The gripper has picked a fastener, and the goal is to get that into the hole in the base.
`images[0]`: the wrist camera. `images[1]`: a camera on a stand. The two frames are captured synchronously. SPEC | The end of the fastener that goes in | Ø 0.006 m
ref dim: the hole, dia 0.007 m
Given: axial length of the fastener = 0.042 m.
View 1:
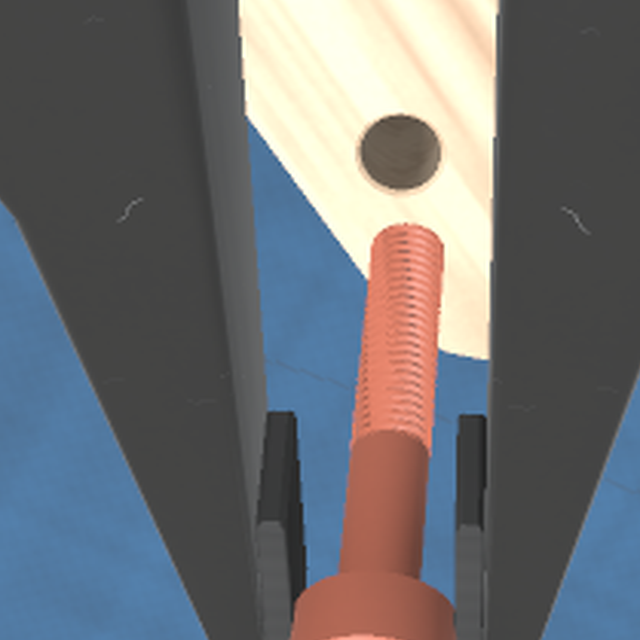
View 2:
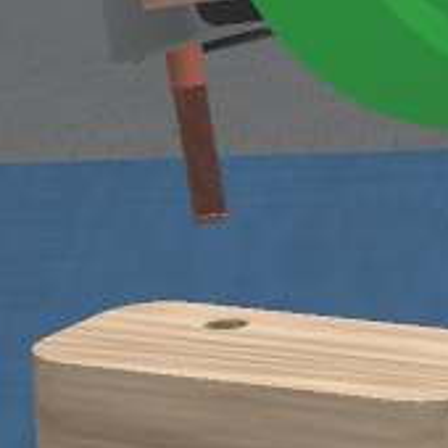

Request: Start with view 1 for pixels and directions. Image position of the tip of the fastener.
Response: (408,247)
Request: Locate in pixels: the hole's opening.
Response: (400,154)
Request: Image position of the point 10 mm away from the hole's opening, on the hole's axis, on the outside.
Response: (396,200)
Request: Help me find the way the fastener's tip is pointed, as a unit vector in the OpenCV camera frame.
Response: [0.03, -0.77, 0.64]
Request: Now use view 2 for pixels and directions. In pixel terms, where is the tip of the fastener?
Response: (211,220)
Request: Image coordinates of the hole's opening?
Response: (226,323)
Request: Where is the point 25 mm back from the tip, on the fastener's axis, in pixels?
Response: (185,67)
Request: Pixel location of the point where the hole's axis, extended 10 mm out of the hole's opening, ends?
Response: (223,262)
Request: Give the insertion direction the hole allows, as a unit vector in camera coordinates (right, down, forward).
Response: [0.03, 0.98, 0.20]
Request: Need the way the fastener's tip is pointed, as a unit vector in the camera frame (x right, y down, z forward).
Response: [0.18, 0.98, -0.12]
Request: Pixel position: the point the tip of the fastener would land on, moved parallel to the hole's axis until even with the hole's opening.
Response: (216,322)
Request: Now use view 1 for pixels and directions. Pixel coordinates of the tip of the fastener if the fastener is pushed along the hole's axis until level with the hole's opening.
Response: (414,166)
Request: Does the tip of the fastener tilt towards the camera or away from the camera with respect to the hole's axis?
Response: towards
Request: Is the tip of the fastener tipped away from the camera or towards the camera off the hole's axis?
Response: towards
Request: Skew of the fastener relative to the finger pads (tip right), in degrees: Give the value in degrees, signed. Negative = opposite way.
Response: 2
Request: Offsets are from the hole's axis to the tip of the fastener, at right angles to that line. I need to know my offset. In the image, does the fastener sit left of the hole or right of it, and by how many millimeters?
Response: Right of it, 1.3 mm
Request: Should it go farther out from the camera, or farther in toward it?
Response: Farther in toward the camera, 1.0 mm.
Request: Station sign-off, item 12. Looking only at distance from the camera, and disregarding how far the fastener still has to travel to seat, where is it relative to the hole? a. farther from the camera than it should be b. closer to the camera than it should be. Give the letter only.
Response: a
